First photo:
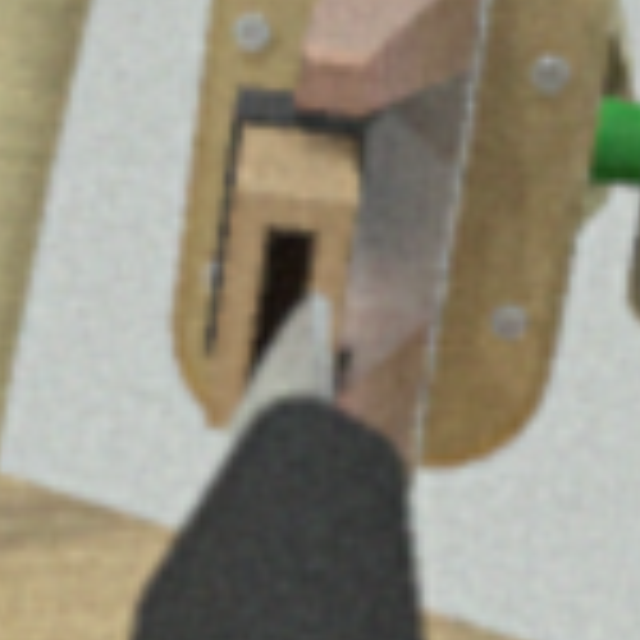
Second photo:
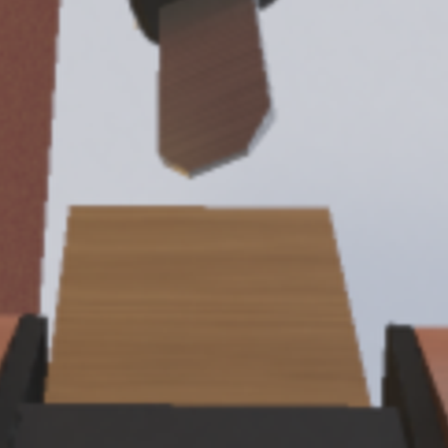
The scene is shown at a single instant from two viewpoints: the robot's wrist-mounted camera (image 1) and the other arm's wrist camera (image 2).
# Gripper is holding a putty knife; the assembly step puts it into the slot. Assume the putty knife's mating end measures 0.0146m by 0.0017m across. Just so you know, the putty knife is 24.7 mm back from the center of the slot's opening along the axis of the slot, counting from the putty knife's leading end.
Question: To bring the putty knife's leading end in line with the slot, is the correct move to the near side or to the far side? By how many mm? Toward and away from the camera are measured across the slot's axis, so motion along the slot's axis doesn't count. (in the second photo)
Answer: Near side, 0.4 mm
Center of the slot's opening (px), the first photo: (280, 316)
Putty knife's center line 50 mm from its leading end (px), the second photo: (208, 21)
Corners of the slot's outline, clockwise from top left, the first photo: (266, 224), (318, 231), (294, 406), (243, 400)
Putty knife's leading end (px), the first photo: (279, 344)
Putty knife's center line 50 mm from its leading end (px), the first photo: (272, 493)
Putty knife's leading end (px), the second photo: (218, 163)
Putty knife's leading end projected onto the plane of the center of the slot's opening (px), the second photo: (226, 263)
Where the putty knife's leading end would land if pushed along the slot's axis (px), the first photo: (282, 289)
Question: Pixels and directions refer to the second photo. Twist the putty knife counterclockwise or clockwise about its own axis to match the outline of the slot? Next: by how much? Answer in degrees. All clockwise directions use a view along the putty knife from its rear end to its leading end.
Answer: Counterclockwise, 24 degrees
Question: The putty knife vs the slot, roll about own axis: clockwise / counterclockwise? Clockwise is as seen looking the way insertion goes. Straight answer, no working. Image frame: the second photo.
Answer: Clockwise
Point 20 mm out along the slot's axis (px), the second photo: (194, 179)
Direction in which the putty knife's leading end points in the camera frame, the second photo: [0.00, 0.47, -0.88]
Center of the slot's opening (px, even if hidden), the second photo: (197, 261)
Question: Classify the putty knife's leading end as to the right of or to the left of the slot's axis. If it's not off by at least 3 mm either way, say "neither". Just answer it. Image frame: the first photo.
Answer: neither
